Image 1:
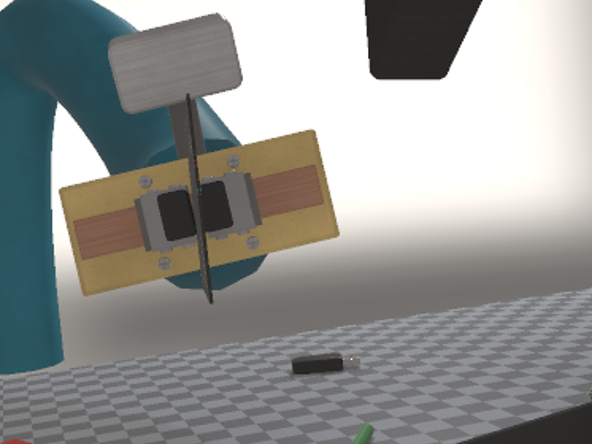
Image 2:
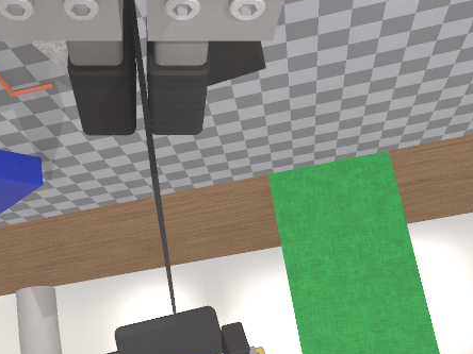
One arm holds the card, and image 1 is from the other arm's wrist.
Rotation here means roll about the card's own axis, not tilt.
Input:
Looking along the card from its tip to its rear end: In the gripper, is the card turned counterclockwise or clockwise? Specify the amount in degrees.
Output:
Clockwise, 7°

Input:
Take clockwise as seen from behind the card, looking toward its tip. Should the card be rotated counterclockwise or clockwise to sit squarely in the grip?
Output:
Clockwise
